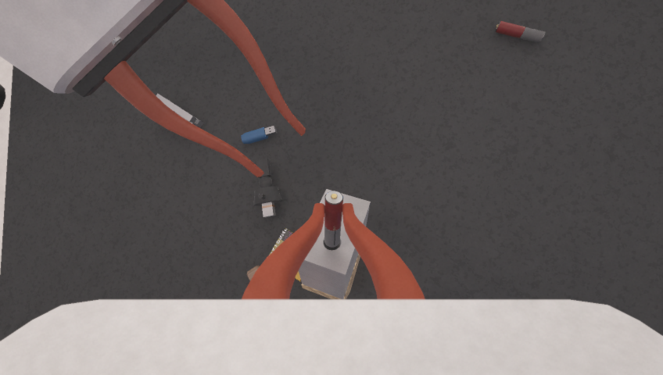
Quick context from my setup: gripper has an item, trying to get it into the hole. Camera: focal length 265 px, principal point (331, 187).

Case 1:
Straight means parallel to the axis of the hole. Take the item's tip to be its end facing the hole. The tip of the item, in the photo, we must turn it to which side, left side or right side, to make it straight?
right
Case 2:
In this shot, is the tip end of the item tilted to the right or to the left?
It's tilted to the left.
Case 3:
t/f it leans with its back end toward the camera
false
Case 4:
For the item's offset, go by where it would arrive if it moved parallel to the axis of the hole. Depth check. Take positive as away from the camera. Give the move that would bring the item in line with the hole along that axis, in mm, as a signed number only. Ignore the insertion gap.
+2.1
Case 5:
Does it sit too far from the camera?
No.
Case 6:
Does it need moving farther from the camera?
Yes.
